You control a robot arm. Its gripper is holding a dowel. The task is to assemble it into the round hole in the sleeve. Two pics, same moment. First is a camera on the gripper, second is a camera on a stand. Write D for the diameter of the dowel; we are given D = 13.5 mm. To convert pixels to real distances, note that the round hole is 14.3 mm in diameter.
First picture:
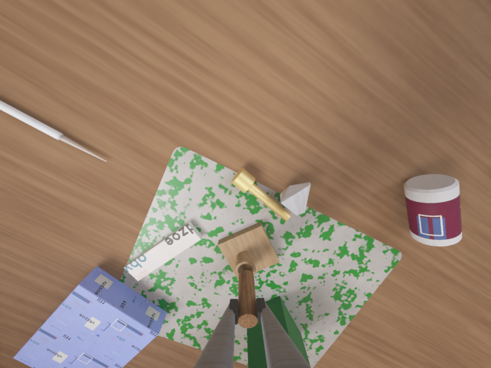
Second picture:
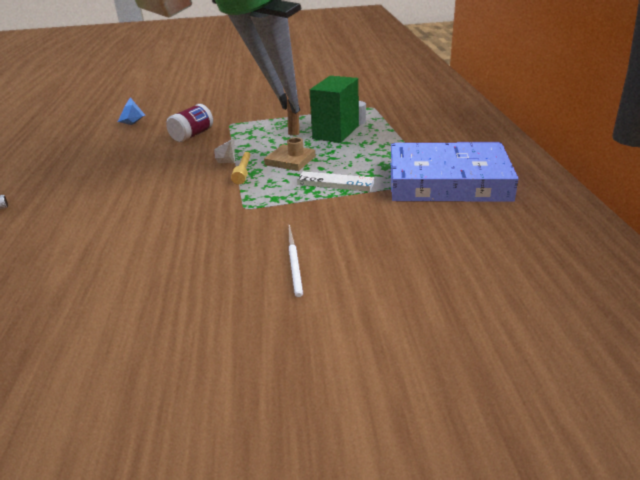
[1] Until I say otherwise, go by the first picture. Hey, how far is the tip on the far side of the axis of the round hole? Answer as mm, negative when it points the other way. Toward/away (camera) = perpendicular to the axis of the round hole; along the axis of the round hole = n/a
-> -0.8
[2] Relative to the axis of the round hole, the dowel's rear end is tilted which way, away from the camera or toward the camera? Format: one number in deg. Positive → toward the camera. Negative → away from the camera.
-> -3
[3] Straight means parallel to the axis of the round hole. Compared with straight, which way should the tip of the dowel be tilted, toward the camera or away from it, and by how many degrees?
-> Away from the camera, 3°
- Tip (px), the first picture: (246, 276)
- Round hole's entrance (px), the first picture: (245, 270)
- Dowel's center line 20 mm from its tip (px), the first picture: (246, 295)
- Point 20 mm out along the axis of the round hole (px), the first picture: (246, 286)
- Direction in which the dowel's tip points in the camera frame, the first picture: [-0.02, -0.34, 0.94]
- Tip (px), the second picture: (293, 133)
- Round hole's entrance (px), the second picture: (295, 140)
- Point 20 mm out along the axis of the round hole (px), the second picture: (293, 124)
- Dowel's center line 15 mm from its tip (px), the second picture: (293, 121)
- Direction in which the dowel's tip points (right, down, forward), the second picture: [0.00, 0.86, 0.51]
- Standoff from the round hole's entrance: 8.7 mm
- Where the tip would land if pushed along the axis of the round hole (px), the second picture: (294, 140)
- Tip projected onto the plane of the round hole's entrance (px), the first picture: (245, 269)
